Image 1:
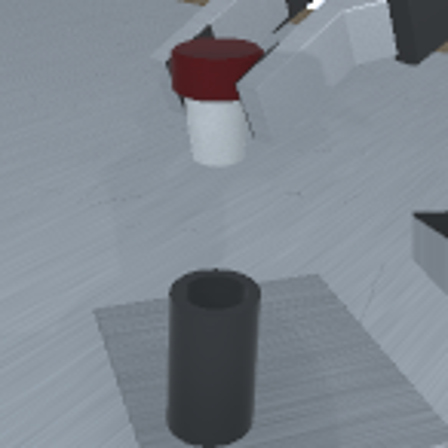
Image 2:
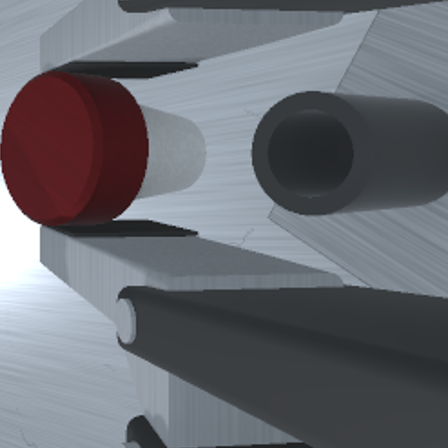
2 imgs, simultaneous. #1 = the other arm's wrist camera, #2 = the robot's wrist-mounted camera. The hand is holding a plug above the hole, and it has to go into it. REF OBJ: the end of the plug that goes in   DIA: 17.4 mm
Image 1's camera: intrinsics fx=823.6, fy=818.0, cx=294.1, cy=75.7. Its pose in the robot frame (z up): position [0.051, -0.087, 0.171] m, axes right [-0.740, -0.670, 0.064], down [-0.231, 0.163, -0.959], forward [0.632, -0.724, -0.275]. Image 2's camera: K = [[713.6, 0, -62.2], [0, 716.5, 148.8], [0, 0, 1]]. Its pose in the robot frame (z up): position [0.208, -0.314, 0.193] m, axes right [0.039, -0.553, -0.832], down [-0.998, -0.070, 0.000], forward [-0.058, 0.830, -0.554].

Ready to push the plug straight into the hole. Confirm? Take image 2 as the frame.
Not yet. Shift the plug 1.1 mm toward the camera. Then slide it straight in.
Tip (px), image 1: (218, 156)
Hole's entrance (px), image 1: (215, 291)
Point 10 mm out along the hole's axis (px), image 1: (216, 260)
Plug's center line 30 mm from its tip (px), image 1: (217, 50)
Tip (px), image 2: (174, 153)
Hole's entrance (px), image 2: (308, 153)
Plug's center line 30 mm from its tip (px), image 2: (45, 148)
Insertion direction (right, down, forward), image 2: [0.83, 0.00, 0.55]
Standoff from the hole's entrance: 42.0 mm
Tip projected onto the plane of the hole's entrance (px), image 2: (303, 152)
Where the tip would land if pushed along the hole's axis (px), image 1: (212, 293)

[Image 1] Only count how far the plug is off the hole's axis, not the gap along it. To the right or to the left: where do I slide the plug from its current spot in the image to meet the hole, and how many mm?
To the right, 0.9 mm

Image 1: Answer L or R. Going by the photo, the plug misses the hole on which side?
L
